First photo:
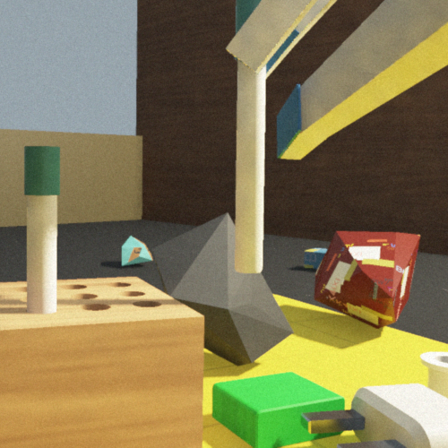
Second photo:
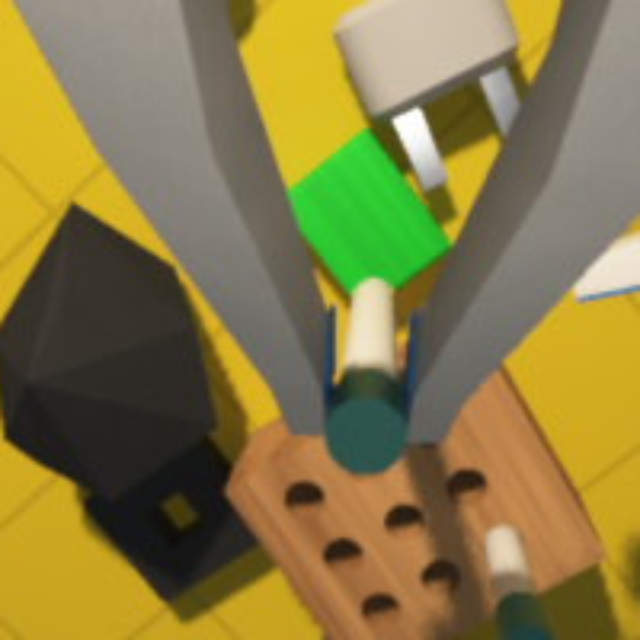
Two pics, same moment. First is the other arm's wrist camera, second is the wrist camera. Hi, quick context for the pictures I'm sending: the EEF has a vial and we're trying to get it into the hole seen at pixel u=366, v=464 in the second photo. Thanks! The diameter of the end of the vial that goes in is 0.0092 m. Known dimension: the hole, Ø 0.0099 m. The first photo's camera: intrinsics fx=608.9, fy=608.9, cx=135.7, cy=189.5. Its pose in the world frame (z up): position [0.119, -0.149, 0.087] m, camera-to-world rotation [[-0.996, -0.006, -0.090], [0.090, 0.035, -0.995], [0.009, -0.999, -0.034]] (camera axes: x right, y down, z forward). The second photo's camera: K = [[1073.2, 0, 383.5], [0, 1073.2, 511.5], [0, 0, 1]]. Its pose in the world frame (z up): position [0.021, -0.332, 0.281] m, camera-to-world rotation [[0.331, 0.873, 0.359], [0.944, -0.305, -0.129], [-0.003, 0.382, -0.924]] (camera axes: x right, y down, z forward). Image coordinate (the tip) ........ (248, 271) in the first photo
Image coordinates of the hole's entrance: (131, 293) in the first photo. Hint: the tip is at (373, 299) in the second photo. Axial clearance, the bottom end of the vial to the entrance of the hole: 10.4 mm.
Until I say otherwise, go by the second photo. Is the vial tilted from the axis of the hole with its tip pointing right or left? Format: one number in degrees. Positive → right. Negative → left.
0
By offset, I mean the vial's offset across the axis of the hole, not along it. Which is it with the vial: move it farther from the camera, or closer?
Move it farther from the camera, 41.1 mm.
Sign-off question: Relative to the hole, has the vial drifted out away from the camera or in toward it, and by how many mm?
In toward the camera, 41.1 mm
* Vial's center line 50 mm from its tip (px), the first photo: (250, 122)
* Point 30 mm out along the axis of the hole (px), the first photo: (132, 210)
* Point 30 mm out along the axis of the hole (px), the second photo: (364, 513)
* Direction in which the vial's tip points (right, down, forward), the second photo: [0.00, -0.38, 0.92]
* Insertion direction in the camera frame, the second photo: [0.00, -0.38, 0.92]
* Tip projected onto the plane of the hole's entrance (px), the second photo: (374, 290)
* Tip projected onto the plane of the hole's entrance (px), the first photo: (247, 302)
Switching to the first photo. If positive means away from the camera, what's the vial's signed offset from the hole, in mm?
-8.5 mm
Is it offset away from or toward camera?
Toward
